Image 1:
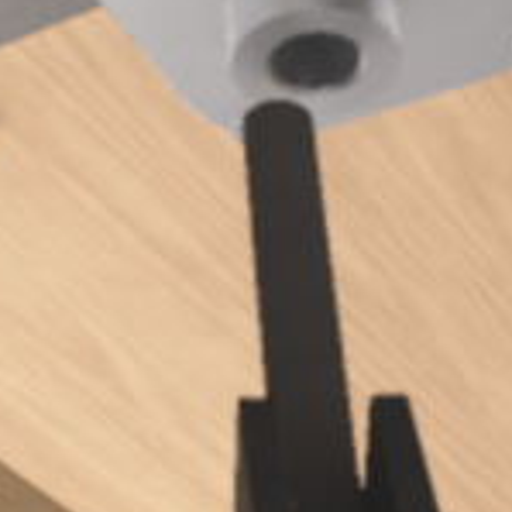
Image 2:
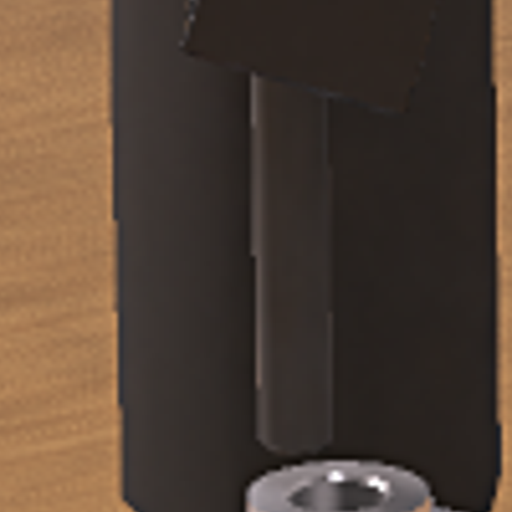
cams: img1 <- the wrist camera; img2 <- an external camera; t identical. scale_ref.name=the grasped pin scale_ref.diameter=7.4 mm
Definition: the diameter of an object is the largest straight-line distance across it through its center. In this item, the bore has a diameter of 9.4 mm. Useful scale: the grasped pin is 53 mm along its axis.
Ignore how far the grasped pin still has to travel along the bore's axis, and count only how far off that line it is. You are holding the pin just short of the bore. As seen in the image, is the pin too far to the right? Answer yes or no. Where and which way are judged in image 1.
No
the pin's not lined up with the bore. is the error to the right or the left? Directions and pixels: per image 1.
to the left
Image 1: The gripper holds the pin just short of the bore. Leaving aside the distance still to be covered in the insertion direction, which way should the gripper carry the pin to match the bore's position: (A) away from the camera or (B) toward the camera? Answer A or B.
B
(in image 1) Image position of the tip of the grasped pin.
[276, 117]
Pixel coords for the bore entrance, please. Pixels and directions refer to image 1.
[315, 64]
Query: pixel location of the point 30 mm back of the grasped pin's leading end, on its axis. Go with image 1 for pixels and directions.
[307, 398]
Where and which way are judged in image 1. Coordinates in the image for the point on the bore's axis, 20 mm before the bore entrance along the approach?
[338, 236]
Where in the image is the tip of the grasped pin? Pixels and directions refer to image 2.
[296, 443]
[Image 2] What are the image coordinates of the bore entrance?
[338, 493]
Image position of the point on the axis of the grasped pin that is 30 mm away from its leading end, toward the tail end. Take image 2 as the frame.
[290, 147]
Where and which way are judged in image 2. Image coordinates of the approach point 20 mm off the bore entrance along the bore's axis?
[332, 295]
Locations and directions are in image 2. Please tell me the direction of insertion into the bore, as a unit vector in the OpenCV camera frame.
[0.04, 0.99, 0.17]
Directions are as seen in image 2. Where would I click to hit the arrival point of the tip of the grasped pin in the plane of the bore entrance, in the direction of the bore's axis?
[297, 479]
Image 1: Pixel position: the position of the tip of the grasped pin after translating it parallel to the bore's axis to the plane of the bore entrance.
[273, 88]
